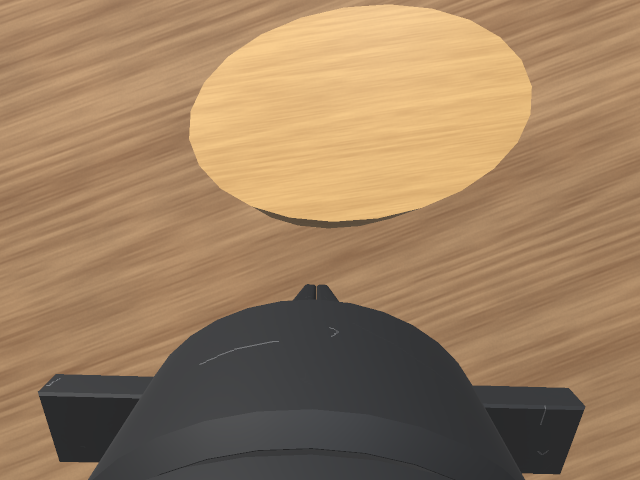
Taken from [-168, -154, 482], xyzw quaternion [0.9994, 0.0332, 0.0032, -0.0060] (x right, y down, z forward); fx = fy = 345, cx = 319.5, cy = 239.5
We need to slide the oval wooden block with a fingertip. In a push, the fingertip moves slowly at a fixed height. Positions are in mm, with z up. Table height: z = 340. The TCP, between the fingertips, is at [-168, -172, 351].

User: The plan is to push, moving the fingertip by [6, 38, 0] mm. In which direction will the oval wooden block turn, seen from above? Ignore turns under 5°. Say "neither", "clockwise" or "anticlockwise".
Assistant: neither
